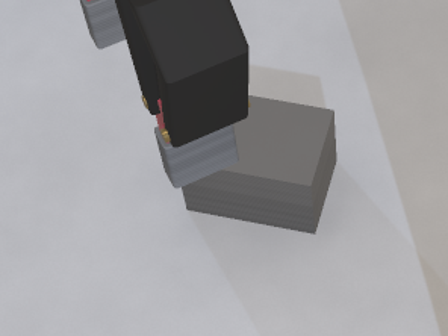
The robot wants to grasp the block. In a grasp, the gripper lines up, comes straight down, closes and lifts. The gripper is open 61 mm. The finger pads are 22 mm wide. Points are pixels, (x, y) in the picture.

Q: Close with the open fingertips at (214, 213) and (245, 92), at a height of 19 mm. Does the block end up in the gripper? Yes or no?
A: Yes
